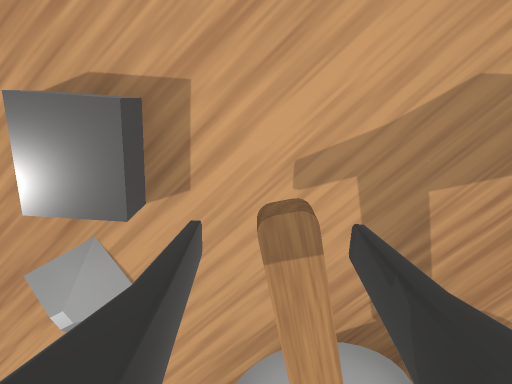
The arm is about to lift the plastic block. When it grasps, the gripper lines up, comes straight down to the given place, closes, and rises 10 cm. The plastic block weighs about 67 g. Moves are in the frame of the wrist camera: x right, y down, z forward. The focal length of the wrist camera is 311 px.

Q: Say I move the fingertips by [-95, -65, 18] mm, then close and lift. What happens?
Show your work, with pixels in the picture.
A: Open fingertips: [9, 94] and [140, 98]
Their height above the table: 9 mm
Way in: clear.
The fingers overlap it by 17 mm from their tips.
Width at the pads: 49 mm
Once gripped, the pads press on it head-on.
Weight: about 67 g
Center of mass: [83, 154], 26 mm horizontally from the middle of where it's gripped
The pads can hold that.
Answer: It's held firmly, and lifts cleanly.
